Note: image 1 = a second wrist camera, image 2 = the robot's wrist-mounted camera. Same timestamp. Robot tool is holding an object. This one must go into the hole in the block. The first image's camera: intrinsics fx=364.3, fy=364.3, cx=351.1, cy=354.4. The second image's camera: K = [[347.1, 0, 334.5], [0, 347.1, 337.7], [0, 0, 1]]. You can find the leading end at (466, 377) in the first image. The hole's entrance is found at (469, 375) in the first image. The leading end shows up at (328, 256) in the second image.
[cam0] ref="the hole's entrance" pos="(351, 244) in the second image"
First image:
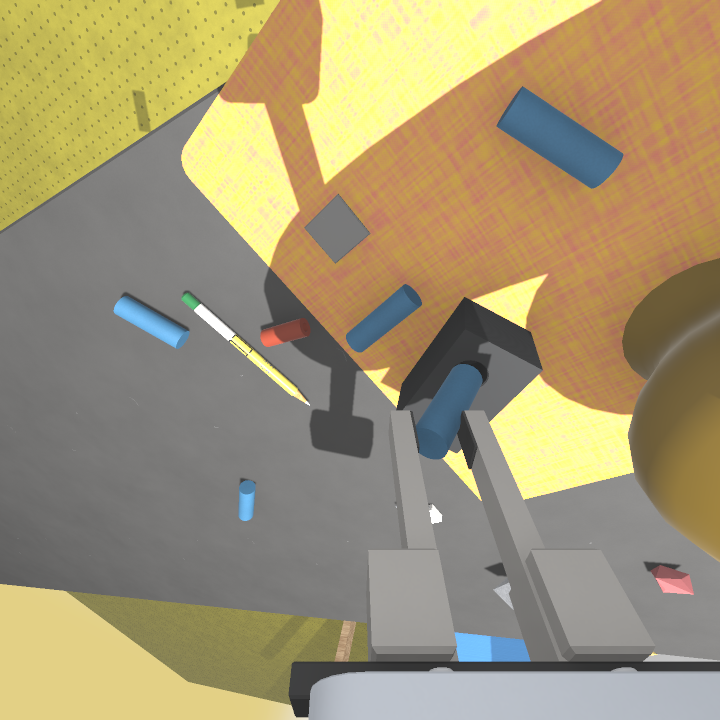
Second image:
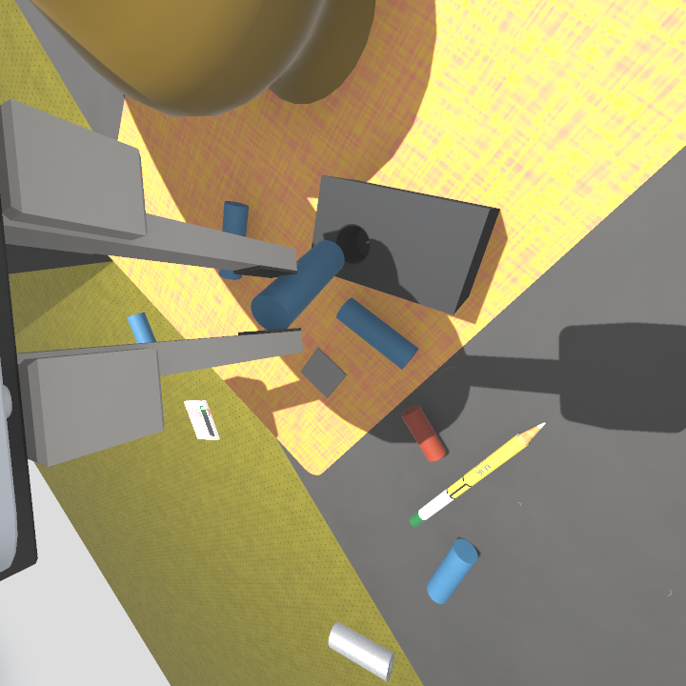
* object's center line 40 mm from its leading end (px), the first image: (435, 430)
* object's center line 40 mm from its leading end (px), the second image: (281, 302)
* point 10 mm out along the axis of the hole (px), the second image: (341, 246)
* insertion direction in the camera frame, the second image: [0.49, -0.31, 0.82]
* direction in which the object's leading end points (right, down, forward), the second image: [0.41, -0.58, 0.71]
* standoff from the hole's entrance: 11.5 mm
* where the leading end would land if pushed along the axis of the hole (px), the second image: (341, 253)
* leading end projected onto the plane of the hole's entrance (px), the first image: (465, 364)
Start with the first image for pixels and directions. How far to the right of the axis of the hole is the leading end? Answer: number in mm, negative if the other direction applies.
-1.8
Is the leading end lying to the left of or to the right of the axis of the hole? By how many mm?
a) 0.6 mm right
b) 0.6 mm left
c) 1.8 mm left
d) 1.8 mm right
c
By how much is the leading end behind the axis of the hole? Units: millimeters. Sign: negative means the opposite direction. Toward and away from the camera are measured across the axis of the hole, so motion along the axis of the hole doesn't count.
-6.8
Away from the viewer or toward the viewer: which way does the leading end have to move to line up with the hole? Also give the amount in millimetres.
away, 6.8 mm
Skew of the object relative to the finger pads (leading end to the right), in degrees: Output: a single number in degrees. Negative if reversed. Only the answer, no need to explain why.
31
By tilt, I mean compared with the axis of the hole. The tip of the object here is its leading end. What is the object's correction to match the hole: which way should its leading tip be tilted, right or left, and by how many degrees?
Left, 17 degrees
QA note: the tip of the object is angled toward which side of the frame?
Right
